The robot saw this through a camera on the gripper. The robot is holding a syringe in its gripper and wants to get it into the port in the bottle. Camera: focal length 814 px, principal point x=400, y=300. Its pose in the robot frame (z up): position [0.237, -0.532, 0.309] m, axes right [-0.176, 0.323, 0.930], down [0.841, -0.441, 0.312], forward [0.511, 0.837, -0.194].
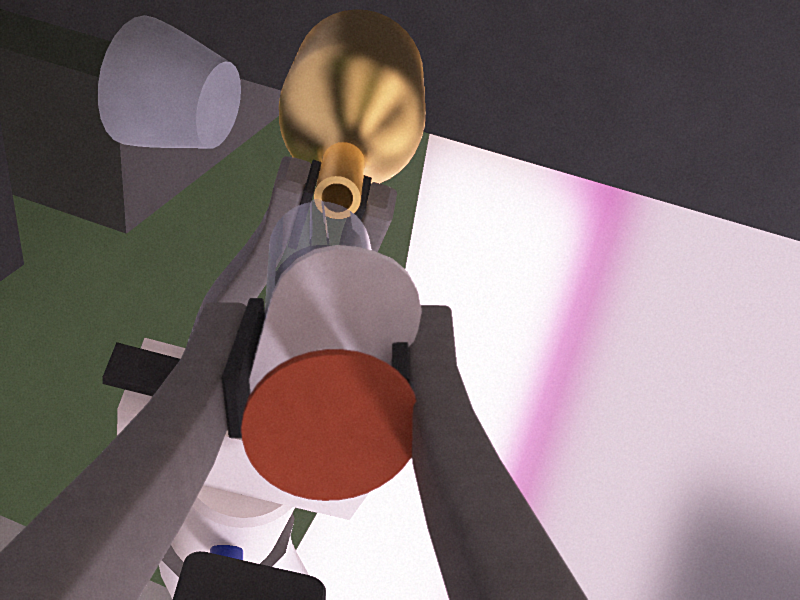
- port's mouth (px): x=337, y=197
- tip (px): x=317, y=205
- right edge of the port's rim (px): x=352, y=201
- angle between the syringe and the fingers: 7°
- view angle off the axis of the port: 24°
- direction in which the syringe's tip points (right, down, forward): [-0.11, -0.46, 0.88]
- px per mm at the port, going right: 4.4
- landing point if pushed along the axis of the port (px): x=318, y=198
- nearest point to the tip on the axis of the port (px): x=336, y=205
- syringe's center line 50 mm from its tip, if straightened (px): x=288, y=329
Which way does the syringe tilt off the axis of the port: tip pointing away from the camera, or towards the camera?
away
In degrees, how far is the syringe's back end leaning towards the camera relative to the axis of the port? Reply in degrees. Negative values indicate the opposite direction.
+5
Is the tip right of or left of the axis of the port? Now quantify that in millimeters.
left, 4 mm
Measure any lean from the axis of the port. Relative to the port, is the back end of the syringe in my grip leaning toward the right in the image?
Yes
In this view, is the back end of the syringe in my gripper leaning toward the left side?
No
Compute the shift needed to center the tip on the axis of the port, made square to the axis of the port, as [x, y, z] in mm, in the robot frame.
[-0.9, 1.3, 3.9]
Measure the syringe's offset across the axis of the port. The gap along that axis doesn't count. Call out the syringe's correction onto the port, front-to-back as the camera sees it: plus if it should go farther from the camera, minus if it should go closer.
-1 mm
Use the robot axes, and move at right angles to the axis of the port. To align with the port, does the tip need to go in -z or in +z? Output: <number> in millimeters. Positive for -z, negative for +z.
-4
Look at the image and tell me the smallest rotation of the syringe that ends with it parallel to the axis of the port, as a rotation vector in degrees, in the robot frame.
[6, 1, 4]
